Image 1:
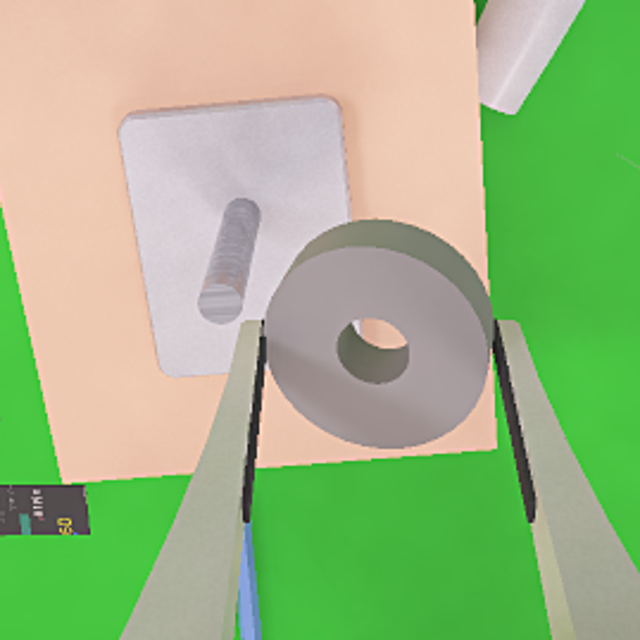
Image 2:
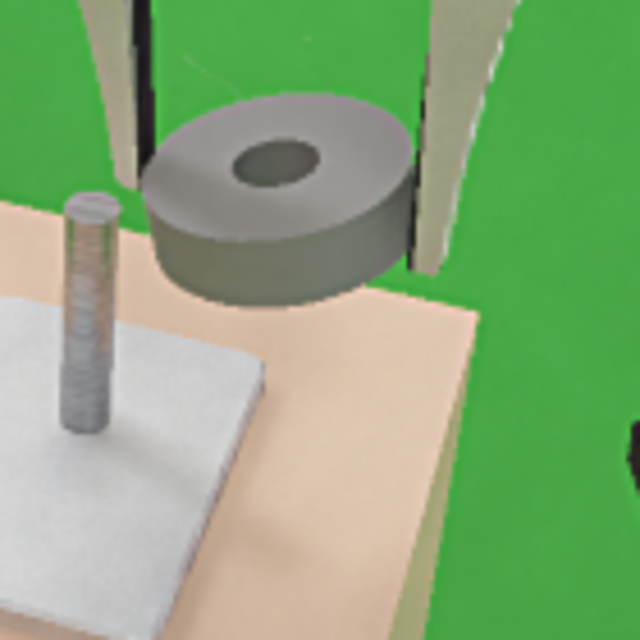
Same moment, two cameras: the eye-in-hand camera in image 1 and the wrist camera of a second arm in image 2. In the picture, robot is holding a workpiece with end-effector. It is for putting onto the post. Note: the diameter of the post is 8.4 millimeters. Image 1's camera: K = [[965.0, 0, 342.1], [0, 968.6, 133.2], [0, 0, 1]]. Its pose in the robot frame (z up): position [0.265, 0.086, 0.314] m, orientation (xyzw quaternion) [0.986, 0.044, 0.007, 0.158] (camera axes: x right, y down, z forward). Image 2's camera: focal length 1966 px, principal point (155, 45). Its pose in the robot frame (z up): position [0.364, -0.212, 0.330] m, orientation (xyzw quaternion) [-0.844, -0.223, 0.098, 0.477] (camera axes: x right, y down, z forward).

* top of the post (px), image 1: (220, 304)
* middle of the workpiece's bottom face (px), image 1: (385, 317)
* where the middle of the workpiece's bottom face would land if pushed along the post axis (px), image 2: (283, 261)
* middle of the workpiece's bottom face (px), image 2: (286, 229)
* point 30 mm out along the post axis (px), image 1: (197, 396)
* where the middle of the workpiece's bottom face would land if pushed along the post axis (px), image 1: (383, 302)
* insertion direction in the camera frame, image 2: [-0.05, 0.85, 0.53]
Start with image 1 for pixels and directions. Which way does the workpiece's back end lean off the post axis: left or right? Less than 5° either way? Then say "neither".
left
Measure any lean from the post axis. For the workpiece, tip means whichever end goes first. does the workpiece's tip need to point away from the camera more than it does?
yes
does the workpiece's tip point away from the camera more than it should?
no
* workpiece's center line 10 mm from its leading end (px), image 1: (374, 347)
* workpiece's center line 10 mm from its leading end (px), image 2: (277, 171)
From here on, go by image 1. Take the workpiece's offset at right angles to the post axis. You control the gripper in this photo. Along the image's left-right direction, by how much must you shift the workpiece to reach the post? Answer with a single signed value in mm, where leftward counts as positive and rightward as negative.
+30.2 mm
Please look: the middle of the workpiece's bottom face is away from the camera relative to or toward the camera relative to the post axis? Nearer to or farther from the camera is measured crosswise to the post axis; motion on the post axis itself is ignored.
toward
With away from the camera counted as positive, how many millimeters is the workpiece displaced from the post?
-3.1 mm
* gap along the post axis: 5.9 mm
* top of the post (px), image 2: (92, 207)
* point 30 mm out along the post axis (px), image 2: (99, 37)
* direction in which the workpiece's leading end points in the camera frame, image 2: [0.17, 0.87, 0.46]
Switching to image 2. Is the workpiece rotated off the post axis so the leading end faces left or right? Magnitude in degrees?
right, 13°
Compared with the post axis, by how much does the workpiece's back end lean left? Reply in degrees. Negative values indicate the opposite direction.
13
